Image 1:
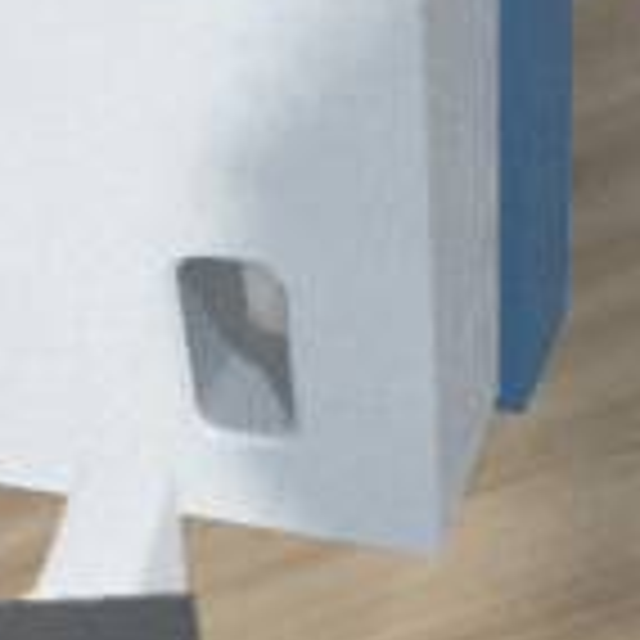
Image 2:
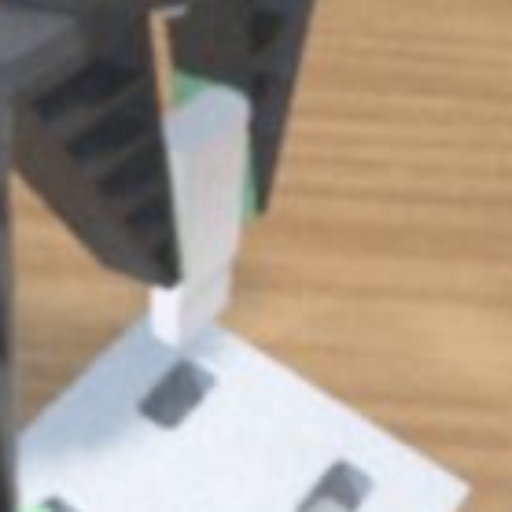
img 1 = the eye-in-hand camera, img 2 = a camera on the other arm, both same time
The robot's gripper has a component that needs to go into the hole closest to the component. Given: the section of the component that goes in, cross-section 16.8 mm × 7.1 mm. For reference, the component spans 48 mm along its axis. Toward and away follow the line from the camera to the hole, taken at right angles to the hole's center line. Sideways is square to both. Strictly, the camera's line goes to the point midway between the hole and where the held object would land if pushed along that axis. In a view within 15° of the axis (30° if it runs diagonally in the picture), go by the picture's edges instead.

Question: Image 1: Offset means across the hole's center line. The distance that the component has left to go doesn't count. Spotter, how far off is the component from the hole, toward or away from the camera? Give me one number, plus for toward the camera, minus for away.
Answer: +2.0 mm
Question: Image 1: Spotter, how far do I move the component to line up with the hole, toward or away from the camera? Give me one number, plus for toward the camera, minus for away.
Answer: -2.0 mm
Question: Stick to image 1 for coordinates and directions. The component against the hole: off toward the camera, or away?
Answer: toward the camera
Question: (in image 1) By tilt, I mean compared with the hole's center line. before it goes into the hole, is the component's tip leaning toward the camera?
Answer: no
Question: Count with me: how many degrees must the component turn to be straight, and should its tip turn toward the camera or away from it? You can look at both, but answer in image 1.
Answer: 5.0 degrees, toward the camera.
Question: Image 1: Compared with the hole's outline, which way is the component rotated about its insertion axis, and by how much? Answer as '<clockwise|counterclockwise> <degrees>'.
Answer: clockwise 3.6
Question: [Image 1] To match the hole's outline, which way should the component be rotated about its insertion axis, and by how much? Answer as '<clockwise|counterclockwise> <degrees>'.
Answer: counterclockwise 3.6
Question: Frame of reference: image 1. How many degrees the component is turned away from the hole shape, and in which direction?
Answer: 3.6° clockwise
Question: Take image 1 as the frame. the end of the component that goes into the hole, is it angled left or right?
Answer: left
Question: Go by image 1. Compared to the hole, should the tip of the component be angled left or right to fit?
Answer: Right.
